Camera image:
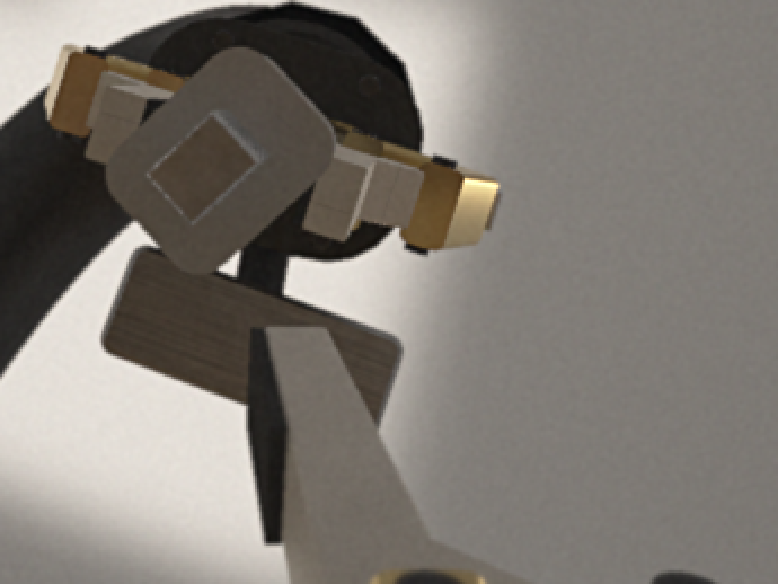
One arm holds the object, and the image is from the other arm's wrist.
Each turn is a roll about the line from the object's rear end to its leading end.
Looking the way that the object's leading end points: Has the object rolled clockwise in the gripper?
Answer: No

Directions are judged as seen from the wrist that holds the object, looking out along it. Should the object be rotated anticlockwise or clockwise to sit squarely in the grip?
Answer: Clockwise

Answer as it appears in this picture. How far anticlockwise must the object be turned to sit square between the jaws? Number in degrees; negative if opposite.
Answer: +30

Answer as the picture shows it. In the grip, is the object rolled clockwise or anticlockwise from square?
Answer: Clockwise
